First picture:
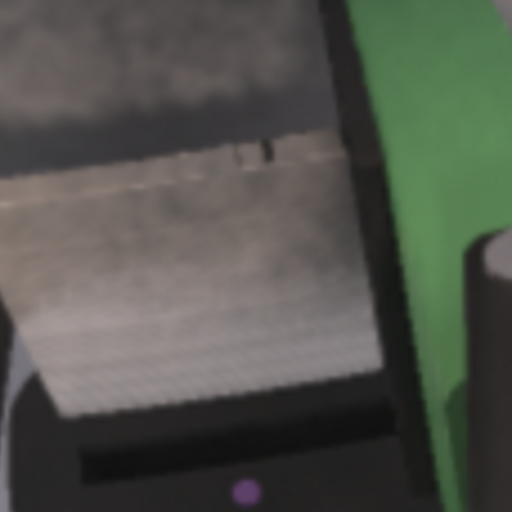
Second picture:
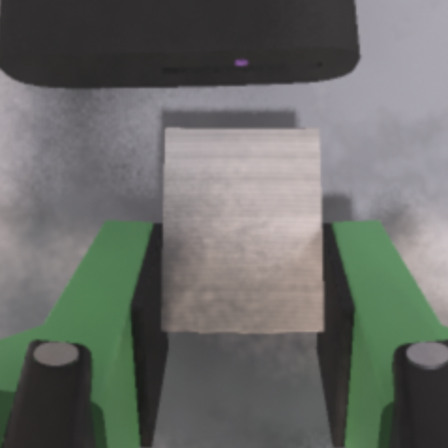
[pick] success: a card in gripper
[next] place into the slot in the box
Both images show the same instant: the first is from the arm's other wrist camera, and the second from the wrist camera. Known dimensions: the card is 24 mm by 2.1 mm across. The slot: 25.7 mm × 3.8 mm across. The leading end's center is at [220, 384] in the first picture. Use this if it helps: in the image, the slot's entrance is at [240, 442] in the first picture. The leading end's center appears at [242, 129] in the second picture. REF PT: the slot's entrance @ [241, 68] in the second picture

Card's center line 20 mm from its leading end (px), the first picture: [179, 262]
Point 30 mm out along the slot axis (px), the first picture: [166, 272]
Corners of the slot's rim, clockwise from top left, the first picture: [78, 445], [399, 392], [407, 432], [81, 486]
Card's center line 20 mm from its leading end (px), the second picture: [242, 255]
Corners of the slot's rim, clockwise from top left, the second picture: [159, 68], [322, 62], [320, 68], [162, 73]
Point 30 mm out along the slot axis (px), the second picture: [248, 257]
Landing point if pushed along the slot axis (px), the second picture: [240, 70]
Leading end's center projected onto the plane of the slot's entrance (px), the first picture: [241, 432]

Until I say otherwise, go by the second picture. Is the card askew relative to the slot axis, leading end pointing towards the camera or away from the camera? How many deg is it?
0 degrees

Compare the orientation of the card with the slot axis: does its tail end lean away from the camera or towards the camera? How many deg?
0 degrees

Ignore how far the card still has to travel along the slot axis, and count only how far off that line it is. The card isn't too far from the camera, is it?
Yes, it is.

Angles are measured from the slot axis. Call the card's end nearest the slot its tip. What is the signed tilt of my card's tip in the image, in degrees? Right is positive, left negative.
2°

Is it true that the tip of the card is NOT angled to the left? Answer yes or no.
yes
